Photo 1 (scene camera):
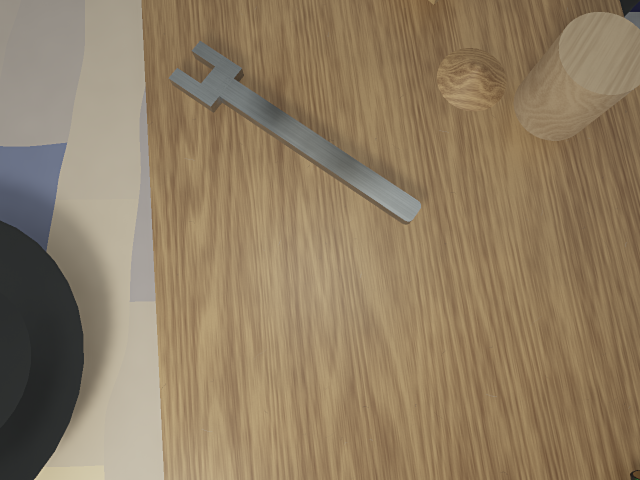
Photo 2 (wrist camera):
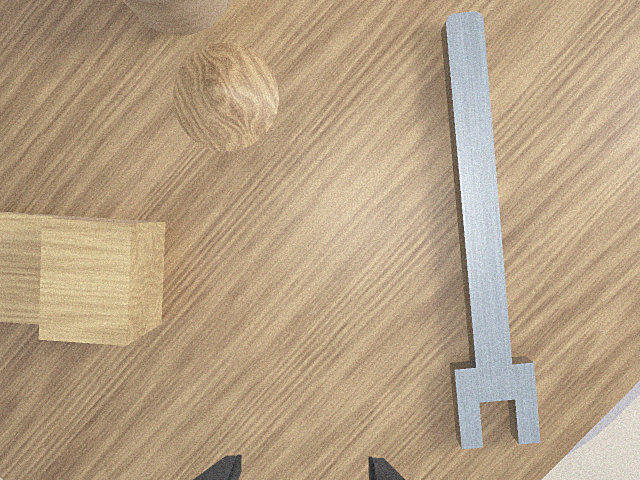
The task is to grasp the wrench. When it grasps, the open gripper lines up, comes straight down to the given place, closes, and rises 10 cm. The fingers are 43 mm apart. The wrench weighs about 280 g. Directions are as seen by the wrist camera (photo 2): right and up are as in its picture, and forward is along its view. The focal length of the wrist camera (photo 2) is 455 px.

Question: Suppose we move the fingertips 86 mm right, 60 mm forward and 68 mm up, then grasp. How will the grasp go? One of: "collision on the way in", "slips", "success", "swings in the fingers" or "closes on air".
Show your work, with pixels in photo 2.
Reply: Open fingertips: [446, 256] and [539, 256]
Their height above the table: 3 mm
Way in: clear.
The fingers overlap it by 7 mm from their tips.
Width at the pads: 16 mm
Once gripped, the pads press on it about 5° from head-on.
Weight: about 280 g
Center of mass: [481, 253], 2 mm horizontally from the middle of where it's gripped
The pads can hold that.
Answer: success

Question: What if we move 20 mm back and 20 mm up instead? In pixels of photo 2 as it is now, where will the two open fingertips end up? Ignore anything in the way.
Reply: [230, 428] and [375, 430]
